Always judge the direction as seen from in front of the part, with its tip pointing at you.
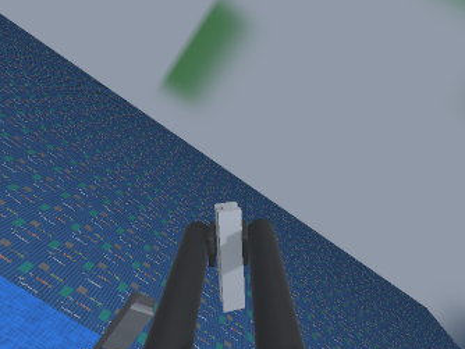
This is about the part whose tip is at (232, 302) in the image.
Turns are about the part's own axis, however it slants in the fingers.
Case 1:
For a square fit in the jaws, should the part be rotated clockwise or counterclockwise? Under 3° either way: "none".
counterclockwise
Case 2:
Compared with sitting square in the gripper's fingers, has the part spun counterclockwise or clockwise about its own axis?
clockwise
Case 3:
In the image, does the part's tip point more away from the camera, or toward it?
away
